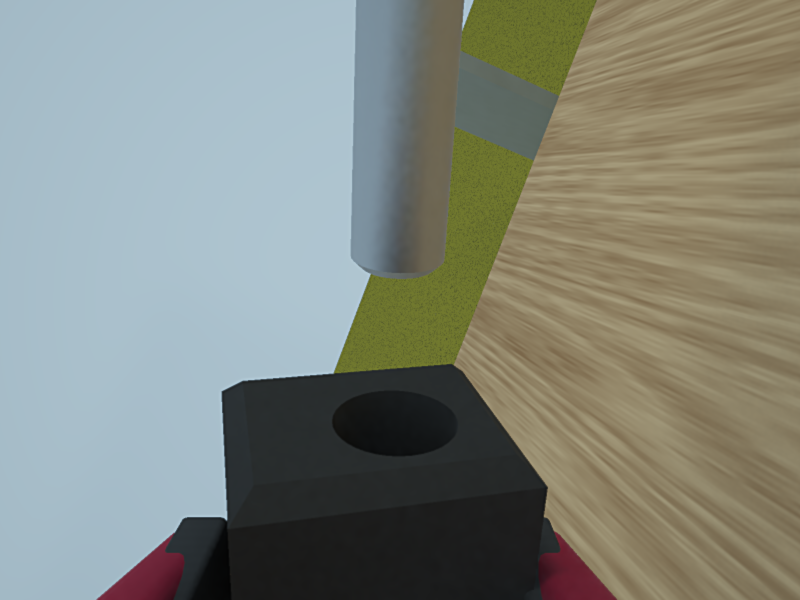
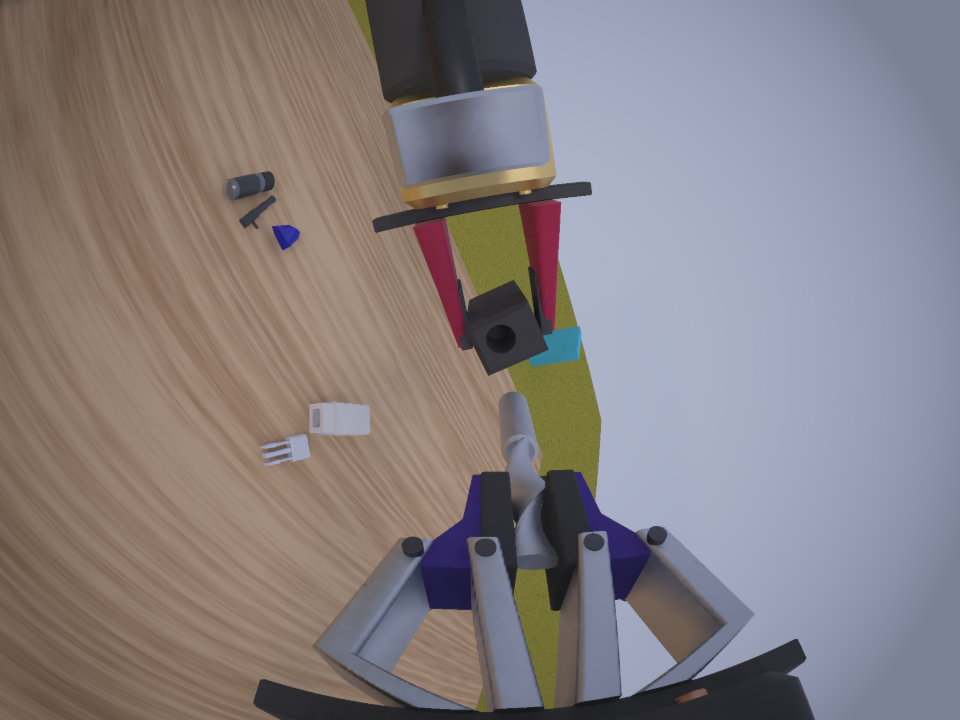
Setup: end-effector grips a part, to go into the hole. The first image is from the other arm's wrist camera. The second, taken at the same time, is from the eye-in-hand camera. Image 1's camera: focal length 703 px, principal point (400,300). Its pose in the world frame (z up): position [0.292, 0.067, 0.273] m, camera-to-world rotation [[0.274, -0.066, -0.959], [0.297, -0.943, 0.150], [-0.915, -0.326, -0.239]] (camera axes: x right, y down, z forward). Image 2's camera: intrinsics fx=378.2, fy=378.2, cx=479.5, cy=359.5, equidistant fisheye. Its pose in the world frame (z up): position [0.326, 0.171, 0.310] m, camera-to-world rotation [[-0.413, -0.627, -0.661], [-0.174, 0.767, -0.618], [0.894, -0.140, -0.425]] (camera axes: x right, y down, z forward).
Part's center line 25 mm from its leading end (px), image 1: (406,66)
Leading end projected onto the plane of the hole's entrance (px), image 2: (511,396)
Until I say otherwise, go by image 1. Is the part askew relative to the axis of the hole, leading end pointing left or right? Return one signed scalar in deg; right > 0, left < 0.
0
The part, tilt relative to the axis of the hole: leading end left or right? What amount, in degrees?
0°
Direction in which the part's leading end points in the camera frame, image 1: [-0.05, 0.92, 0.39]
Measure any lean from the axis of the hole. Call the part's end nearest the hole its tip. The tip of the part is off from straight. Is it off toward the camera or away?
away
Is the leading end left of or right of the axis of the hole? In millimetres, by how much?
Left, 0.5 mm
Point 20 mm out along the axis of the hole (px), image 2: (503,354)
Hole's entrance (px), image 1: (395,420)
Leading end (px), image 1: (397,265)
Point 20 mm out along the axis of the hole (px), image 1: (403,227)
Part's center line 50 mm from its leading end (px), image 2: (522,470)
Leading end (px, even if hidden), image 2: (512,403)
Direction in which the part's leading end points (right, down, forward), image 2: [0.02, -0.30, 0.95]
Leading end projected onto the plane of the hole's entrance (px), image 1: (394,318)
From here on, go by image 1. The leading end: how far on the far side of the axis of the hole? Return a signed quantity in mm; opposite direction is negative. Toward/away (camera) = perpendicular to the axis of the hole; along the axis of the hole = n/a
26.6
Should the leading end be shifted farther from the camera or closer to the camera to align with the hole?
Closer
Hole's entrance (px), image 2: (501,339)
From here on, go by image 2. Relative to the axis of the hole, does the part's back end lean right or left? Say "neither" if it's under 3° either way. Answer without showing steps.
neither
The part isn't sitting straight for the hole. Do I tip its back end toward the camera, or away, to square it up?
Away
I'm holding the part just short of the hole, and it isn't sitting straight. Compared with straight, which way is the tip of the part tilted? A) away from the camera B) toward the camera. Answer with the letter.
A
